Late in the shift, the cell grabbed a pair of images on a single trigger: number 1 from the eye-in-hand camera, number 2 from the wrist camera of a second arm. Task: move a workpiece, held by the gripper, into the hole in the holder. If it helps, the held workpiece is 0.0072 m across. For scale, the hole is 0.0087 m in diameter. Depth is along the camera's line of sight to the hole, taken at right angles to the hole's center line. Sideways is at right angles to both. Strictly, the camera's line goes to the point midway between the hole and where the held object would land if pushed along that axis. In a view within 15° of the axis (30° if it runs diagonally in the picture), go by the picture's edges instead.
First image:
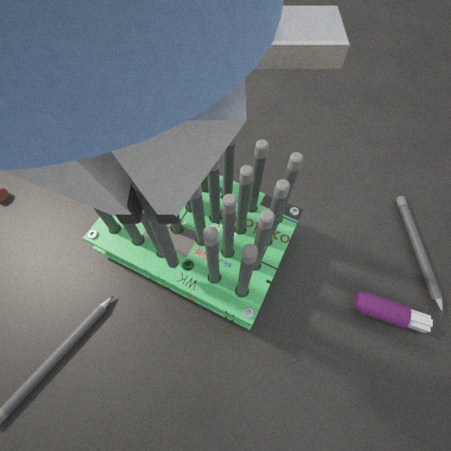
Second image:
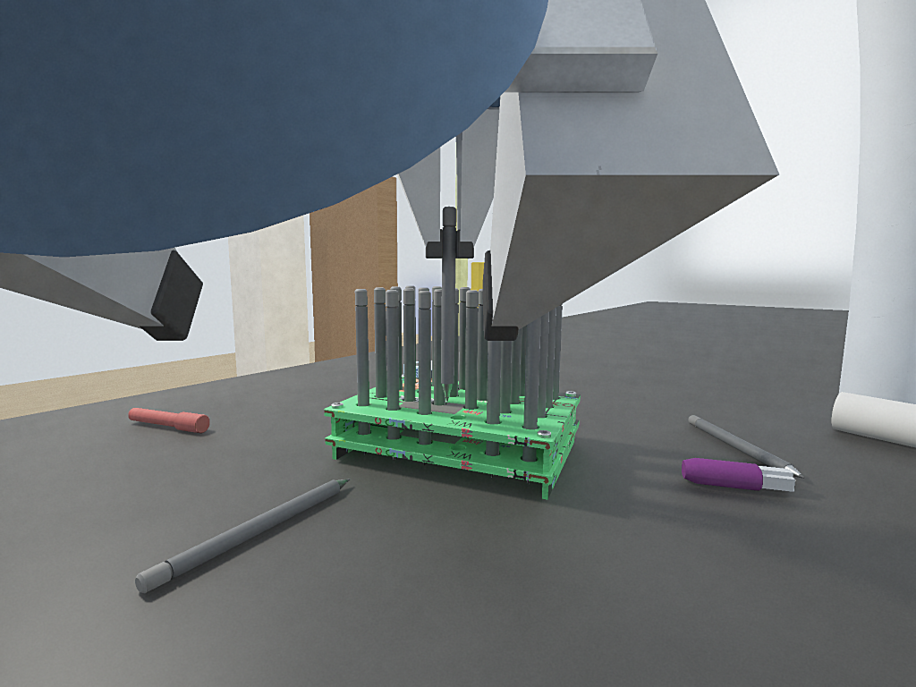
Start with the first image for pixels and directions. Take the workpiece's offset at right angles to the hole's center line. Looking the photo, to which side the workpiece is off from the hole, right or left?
Left

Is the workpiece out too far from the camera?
No
